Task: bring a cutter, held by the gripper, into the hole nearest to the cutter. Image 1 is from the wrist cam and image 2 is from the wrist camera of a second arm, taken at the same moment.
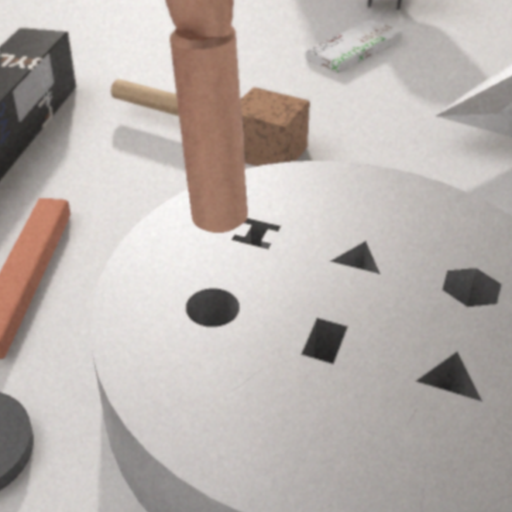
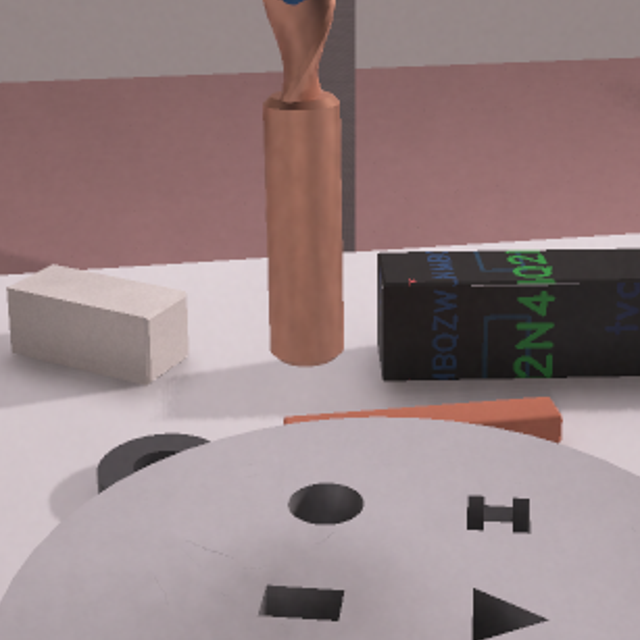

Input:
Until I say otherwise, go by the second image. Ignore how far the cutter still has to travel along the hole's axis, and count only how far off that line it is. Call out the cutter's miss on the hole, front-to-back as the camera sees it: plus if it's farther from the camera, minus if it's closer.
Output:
-3 mm
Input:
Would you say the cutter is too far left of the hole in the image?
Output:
Yes
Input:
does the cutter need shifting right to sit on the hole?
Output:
yes
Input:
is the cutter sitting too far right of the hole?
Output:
no
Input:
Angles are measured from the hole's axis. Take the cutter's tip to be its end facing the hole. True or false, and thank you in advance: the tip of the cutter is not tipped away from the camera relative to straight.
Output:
True
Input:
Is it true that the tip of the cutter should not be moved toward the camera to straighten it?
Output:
Yes
